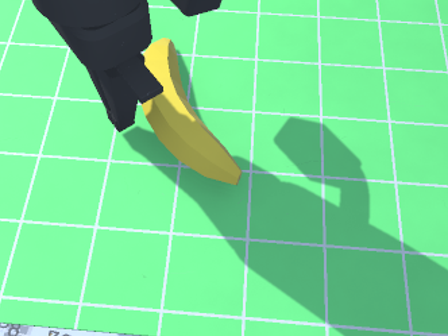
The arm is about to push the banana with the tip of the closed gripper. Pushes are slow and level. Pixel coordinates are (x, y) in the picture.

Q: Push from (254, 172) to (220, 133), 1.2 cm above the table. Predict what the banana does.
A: It slides along with almost no turn.
